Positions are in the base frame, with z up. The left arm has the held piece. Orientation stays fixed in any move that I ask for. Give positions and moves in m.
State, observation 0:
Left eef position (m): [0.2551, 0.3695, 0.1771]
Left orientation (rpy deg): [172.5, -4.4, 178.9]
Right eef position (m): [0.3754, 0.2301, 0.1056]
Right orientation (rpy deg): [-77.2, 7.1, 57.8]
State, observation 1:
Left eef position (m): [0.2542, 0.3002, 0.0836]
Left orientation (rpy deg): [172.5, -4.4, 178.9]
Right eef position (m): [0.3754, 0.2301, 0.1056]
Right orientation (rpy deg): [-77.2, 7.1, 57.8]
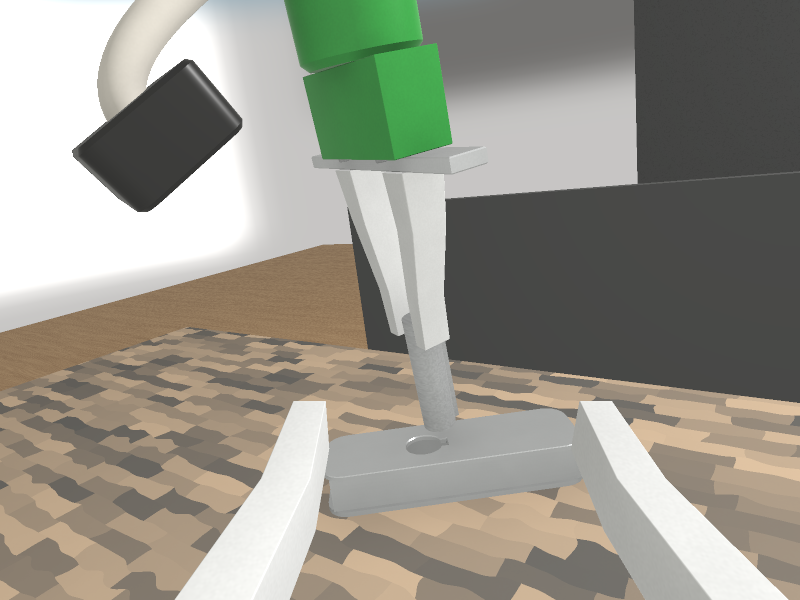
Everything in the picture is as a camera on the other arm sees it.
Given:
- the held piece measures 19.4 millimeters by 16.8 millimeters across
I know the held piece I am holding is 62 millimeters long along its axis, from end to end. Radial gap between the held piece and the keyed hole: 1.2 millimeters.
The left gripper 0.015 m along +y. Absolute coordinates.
[0.2542, 0.3152, 0.0836]
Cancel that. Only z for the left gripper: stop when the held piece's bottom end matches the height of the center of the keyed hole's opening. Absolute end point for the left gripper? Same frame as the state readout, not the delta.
[0.2542, 0.3002, 0.0736]
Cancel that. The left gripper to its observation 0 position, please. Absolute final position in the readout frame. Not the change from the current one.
[0.2551, 0.3695, 0.1771]
